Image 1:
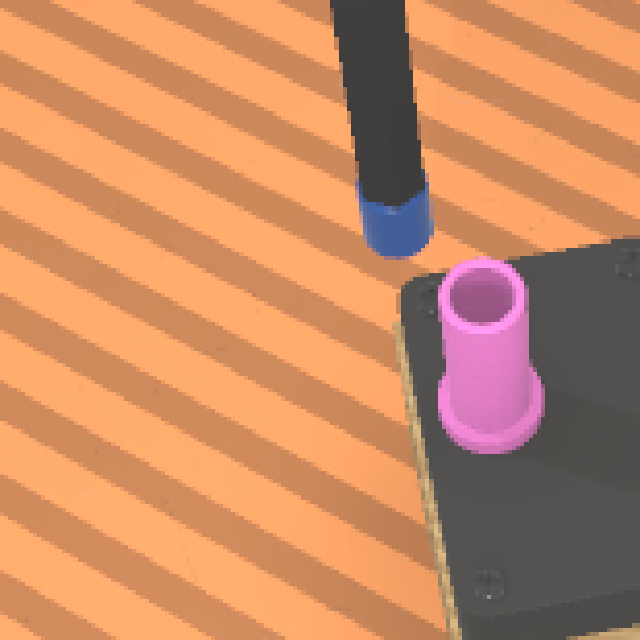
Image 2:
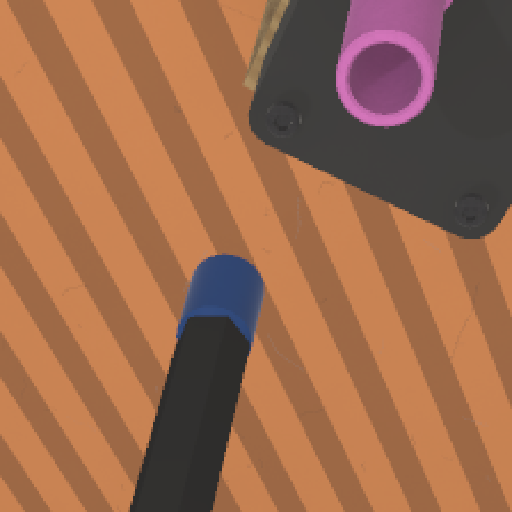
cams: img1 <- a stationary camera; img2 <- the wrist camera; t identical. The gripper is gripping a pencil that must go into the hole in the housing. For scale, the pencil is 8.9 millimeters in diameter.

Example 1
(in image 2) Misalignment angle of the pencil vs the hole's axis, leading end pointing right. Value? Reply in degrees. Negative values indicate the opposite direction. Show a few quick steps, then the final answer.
Leading end at (228, 282)
30 mm back along its center line: (188, 440)
If it were straight, that would be at (188, 440)
The difference has a component of 0.0 px left
At about 9.16 px/mm, that's 0.0 / 9.16 = 0.0 mm
Its tail end leans asin(0.0 / 30) = 0° that way
So: 0
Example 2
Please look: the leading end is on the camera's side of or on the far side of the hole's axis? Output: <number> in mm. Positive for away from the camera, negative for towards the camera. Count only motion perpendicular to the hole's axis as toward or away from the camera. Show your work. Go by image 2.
Image 2: leading end at (228, 282), hole at (384, 80)
Image 1: leading end at (399, 233), hole at (482, 294)
Let g be the gap along the axis, d the offset away from image 2's camera, and s the offset to the right in image 2
s ≈ -13.8 mm
In image 2 it looks 24.4 mm out along the axis: 0.45 g + 0.89 d + 0.06 s = 24.4
In image 1 it looks 8.6 mm out along the axis: 0.5 g - 0.81 d + 0.31 s = 8.6
Solving: g = 39.4 mm, d = 8.4 mm
So: 8.4
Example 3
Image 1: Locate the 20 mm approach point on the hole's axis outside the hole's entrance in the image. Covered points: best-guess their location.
(476, 222)
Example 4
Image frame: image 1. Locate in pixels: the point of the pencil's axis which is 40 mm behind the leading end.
(372, 44)
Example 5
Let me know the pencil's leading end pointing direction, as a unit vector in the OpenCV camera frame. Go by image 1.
[0.02, 0.48, 0.88]
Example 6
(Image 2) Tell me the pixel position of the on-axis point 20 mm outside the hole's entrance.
(370, 160)
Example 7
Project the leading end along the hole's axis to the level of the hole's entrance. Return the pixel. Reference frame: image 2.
(271, 117)
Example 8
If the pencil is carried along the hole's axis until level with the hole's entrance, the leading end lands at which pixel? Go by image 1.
(419, 375)
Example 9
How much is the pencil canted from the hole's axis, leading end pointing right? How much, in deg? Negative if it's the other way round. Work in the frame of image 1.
0
